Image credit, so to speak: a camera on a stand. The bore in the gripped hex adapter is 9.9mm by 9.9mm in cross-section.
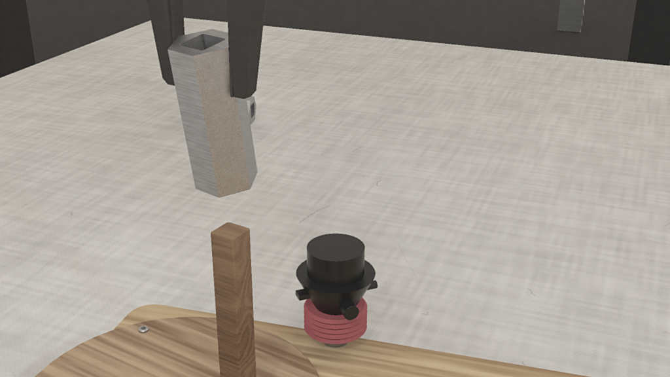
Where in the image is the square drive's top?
(230, 230)

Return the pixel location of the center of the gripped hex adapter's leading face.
(227, 181)

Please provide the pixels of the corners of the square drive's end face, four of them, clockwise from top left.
(209, 232), (227, 221), (250, 228), (232, 240)

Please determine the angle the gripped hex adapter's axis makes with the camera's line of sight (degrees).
60 degrees

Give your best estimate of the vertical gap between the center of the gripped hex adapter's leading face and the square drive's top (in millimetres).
17.9 mm

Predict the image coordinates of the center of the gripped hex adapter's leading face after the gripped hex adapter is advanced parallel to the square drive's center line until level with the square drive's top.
(229, 230)

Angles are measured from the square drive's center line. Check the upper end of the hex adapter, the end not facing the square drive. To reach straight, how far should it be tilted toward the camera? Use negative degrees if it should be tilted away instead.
-6°

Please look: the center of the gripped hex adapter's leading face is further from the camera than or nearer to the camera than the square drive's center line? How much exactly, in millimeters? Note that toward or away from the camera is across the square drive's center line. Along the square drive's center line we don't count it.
Nearer, 0.1 mm

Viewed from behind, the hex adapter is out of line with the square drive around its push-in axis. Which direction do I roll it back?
Counterclockwise

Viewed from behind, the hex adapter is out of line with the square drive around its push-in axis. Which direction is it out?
Clockwise
